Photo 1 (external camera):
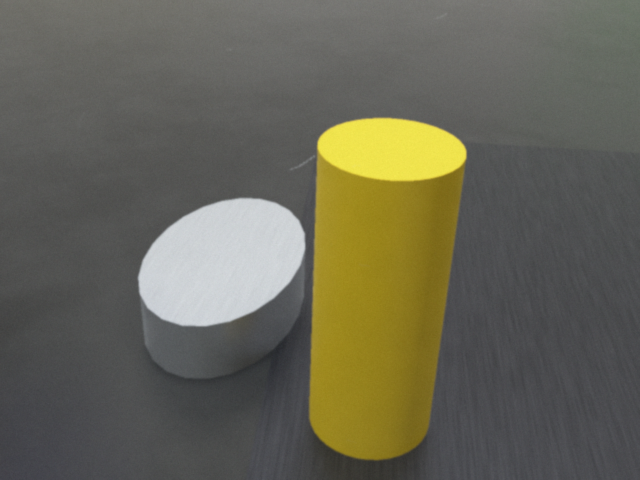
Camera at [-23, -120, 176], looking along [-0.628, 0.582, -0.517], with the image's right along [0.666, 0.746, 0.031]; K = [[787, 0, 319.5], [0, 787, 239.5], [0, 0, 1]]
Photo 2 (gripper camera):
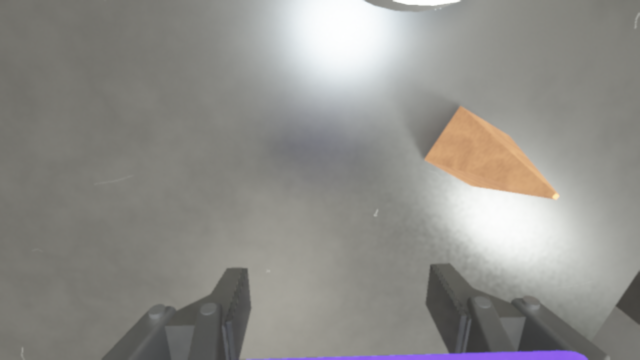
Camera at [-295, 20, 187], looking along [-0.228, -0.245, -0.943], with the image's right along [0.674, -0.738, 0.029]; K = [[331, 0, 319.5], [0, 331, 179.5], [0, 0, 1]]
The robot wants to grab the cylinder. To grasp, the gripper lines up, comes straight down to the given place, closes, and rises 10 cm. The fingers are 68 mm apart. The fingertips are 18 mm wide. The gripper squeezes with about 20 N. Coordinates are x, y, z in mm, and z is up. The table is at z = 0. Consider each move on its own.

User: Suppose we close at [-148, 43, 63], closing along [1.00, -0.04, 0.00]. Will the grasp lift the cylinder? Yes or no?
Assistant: No

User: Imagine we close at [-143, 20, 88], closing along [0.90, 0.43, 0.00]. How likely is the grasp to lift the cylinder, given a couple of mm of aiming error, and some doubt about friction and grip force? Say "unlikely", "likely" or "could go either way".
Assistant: likely

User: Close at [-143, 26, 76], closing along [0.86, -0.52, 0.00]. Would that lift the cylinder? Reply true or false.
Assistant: true

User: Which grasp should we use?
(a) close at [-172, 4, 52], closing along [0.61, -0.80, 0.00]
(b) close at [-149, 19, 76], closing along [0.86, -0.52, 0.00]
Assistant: (b)

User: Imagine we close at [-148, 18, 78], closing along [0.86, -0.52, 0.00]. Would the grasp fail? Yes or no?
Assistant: No

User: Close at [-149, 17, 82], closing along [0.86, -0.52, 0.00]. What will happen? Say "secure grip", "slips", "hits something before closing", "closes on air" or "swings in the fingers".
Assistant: secure grip

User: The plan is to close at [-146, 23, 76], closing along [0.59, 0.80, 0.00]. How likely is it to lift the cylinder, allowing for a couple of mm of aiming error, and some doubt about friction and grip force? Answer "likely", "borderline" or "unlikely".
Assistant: likely
